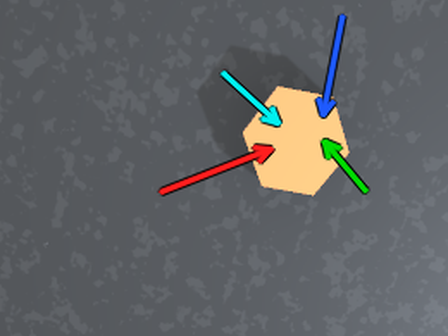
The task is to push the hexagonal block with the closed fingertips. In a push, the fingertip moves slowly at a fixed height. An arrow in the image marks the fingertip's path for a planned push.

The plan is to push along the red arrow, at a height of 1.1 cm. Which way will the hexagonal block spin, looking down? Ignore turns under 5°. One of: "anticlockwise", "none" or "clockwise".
none
